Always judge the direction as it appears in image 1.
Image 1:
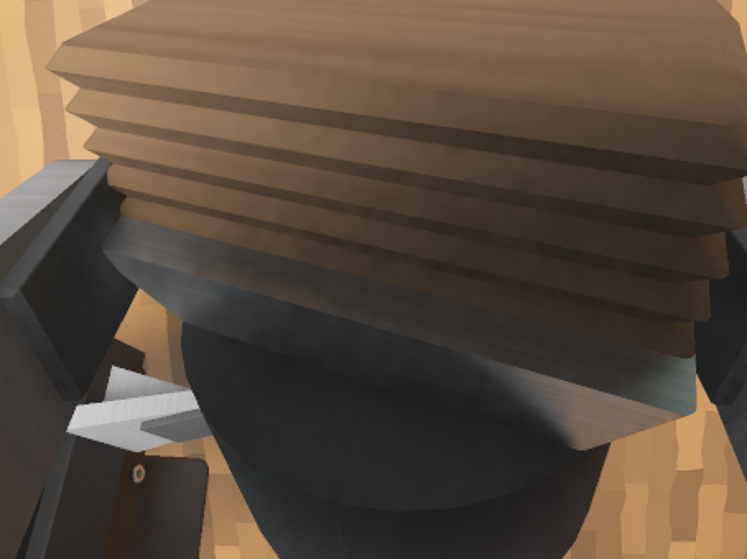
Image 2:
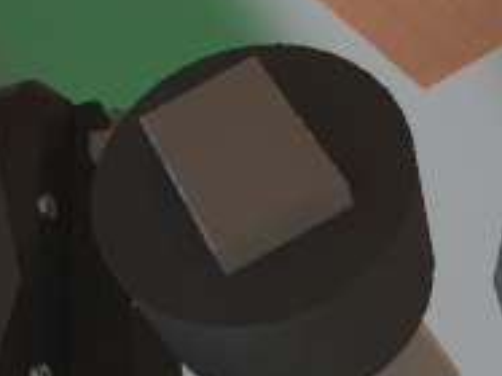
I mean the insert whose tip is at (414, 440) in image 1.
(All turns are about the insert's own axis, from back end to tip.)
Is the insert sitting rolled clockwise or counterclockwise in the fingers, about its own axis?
Clockwise
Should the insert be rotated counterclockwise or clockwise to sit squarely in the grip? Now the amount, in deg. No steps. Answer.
22° counterclockwise
